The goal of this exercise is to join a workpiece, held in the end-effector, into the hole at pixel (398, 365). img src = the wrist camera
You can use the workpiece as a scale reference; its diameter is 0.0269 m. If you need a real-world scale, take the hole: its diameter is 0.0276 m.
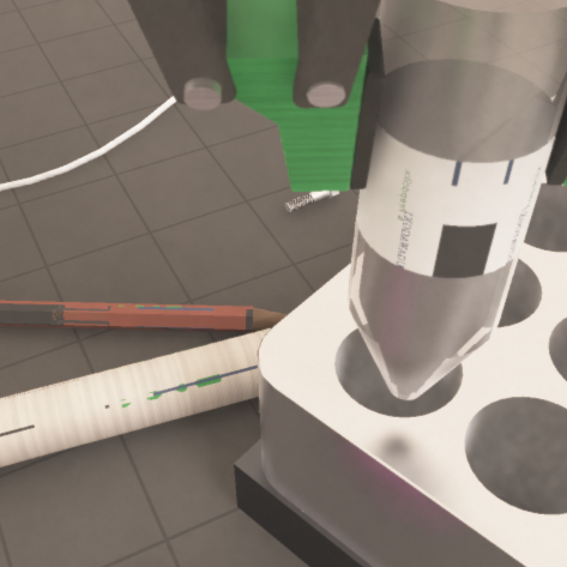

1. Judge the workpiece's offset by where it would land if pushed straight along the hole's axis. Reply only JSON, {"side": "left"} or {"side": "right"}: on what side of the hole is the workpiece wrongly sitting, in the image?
{"side": "right"}

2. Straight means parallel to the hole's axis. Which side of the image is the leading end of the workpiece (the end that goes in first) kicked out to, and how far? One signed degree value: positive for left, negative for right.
2.0°

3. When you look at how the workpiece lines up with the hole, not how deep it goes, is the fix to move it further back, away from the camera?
Yes
